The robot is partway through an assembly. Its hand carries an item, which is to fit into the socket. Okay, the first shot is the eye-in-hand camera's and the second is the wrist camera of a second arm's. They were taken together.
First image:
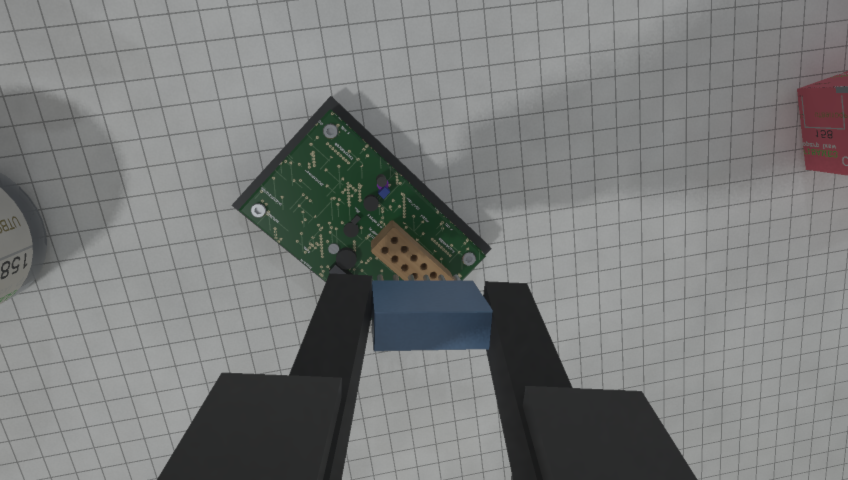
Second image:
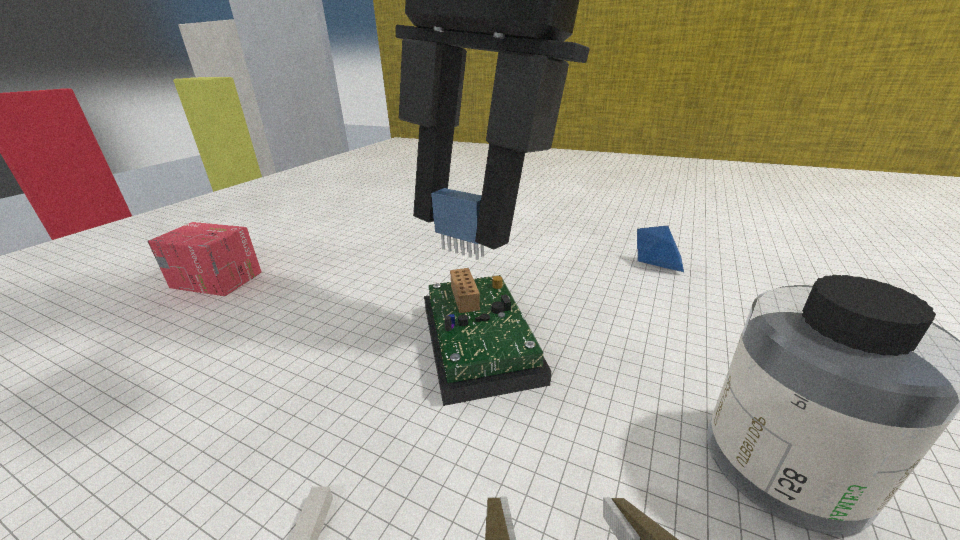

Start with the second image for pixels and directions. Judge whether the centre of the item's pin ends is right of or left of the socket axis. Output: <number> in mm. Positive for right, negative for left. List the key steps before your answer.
Leading end at [462, 252], socket at [463, 281]
Gap along the axis ≈ 20.5 mm
Pushed straight in, it lands at [464, 282]
Its miss has a component of 0.4 px right
Scale that way ≈ 1.62 px/mm
Offset = 0.4 / 1.62 = 0.2 mm
Answer: 0.2
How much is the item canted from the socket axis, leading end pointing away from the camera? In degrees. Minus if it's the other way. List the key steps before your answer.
If it were straight, the item would be seen about 64° from end-on
It's seen about 64° from end-on
Its rear end leans 64 - 64 = 0°
Answer: 0
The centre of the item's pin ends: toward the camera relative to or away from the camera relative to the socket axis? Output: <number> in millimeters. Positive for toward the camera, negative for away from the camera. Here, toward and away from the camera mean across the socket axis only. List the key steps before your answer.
The second image: leading end at [462, 252], socket at [463, 281]
The first image: leading end at [417, 284], socket at [414, 267]
Let g be the gap along the axis, d the offset away from the second image's camera, and s the offset to the right in the second image
s ≈ 0.2 mm
In the second image it looks 17.1 mm out along the axis: 0.86 g + 0.5 d = 17.1
In the first image it looks 5.7 mm out along the axis: 0.33 g + 0.89 d + 0.32 s = 5.7
Solving: g = 20.7 mm, d = -1.3 mm
Answer: 1.3
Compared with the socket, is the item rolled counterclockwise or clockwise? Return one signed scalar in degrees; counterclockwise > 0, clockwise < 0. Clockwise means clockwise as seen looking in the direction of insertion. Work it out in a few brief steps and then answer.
Across its leading end, its midline runs from [446, 247] to [480, 257]
Matched to the socket, that would run from [459, 243] to [466, 261]
So it's rolled about 41° counterclockwise
Answer: 41
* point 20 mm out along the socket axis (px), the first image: [420, 286]
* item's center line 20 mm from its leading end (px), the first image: [426, 308]
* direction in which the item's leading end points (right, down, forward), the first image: [-0.13, -0.24, 0.96]
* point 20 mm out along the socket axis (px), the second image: [462, 252]
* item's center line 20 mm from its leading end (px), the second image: [460, 220]
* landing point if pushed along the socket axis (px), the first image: [411, 265]
